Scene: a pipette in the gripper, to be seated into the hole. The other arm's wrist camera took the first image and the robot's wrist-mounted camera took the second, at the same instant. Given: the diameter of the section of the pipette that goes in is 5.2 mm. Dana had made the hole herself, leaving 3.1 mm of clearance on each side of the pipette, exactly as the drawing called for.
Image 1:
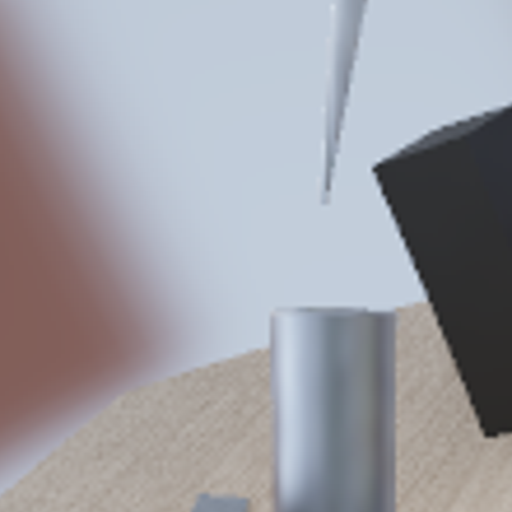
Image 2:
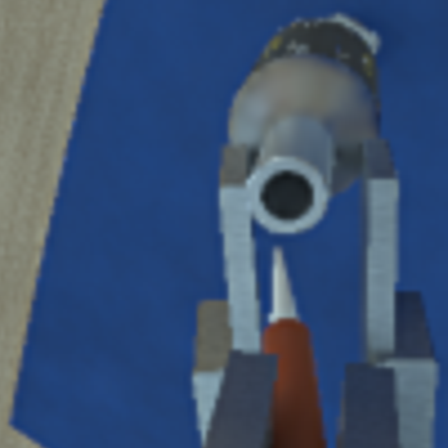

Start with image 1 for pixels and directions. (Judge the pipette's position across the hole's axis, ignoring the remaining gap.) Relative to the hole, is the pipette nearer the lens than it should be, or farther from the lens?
Nearer
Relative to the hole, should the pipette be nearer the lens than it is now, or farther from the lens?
Farther
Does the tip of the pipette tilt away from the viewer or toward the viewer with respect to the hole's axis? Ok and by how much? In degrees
away, 4.7 deg
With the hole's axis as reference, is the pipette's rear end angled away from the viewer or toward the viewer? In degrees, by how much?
toward, 4.7 deg
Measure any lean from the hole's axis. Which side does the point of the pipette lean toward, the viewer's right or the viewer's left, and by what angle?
The viewer's left, 6.7°
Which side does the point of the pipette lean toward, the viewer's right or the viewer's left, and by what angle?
The viewer's left, 6.7°
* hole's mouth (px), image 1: (333, 309)
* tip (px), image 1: (322, 205)
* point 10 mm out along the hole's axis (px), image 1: (333, 236)
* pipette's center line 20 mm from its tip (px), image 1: (341, 54)
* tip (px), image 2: (277, 250)
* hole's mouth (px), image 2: (287, 196)
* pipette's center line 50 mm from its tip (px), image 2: (291, 384)
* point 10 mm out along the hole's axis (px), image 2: (283, 211)
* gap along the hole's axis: 13.9 mm
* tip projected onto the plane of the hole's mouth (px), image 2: (283, 227)
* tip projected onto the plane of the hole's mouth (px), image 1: (322, 311)
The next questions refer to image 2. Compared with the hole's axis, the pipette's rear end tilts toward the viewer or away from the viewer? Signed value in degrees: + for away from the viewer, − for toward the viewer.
2.4
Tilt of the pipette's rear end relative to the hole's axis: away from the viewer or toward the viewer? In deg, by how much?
away, 2.4 deg
